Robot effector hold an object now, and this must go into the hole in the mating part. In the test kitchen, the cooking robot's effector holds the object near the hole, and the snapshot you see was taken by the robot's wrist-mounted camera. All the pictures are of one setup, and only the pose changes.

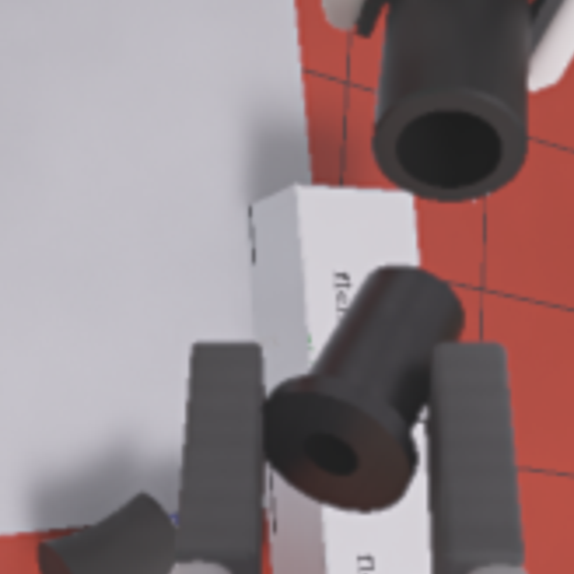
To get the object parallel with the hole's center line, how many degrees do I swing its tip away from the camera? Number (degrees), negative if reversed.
-7
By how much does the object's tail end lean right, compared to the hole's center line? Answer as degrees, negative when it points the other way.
-17
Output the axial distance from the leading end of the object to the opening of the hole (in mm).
20

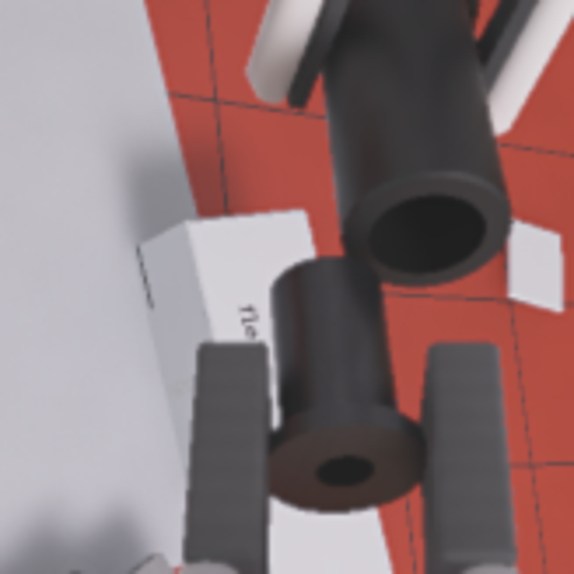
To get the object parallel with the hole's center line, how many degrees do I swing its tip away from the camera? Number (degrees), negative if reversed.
0
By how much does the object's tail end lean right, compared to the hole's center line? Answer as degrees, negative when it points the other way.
0
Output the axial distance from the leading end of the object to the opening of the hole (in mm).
3

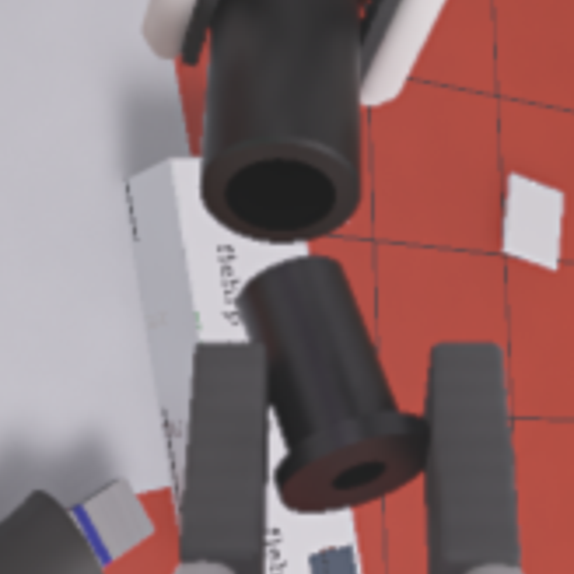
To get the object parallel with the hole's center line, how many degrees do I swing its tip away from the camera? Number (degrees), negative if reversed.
4
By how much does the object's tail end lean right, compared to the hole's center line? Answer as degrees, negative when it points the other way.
18
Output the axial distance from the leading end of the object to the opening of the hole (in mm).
12

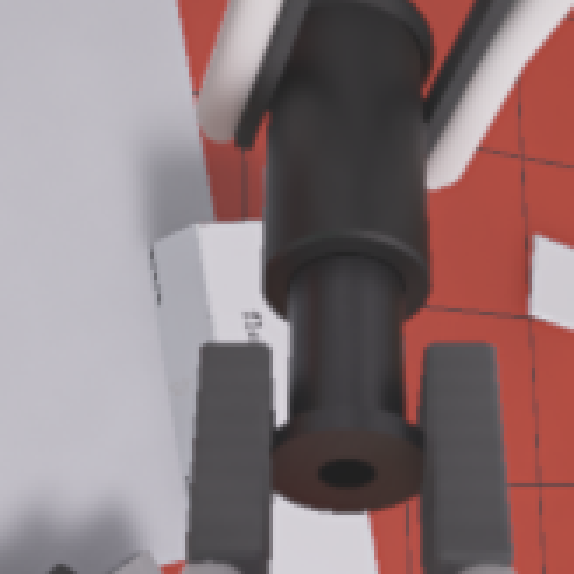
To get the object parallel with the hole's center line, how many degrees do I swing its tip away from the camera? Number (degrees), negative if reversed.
0
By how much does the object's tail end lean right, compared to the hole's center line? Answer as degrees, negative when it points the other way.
0
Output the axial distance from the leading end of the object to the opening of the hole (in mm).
0

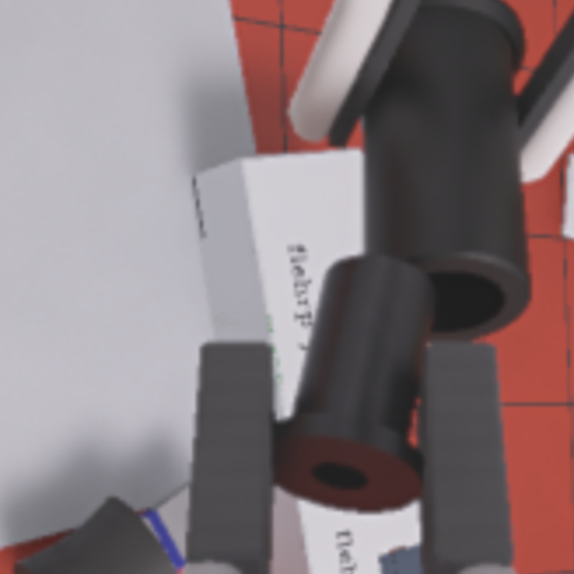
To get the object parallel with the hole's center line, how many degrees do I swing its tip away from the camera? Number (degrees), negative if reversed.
-2
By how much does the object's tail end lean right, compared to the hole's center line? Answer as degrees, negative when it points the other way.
-11
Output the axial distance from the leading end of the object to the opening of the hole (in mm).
1

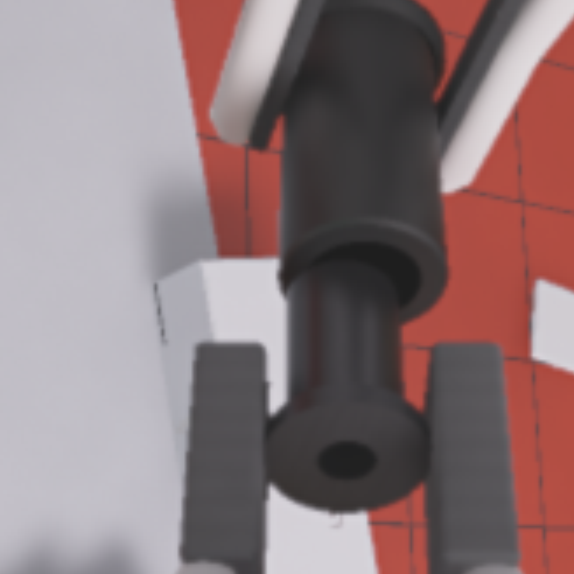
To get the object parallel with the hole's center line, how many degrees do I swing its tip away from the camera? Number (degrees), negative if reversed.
-7
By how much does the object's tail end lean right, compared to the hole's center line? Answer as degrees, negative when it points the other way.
1
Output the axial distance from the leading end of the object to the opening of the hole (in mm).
1

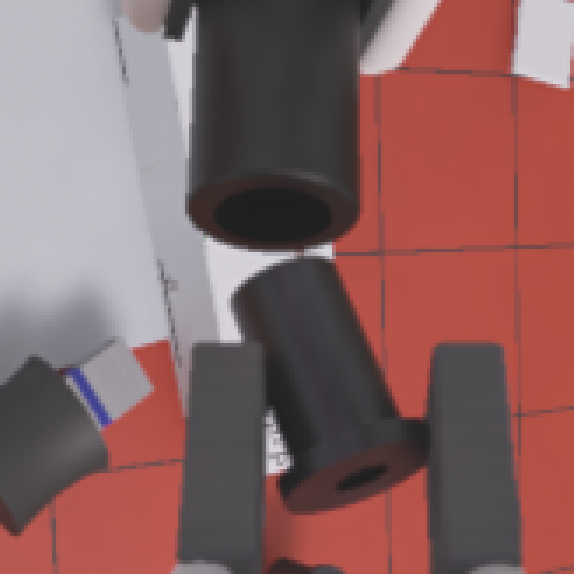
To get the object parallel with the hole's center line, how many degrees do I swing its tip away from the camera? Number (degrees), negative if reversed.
-3
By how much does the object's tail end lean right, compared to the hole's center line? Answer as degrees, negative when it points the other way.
21
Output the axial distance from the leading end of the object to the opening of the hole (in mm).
6

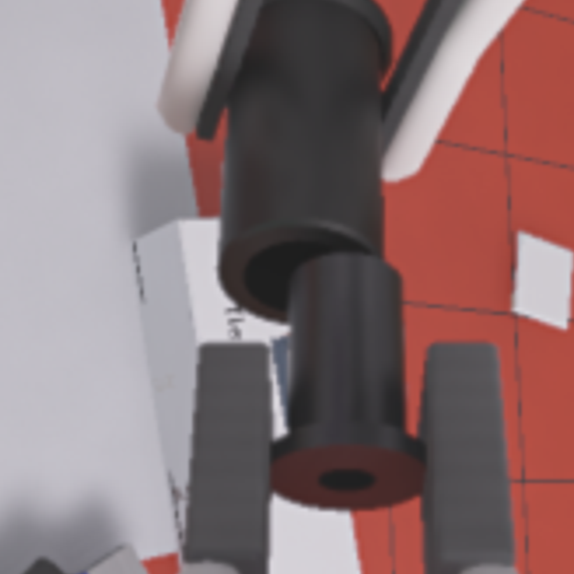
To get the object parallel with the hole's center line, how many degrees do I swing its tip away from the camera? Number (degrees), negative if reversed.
7
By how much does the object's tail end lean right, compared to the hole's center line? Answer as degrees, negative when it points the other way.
0
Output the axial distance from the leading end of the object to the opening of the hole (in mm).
2
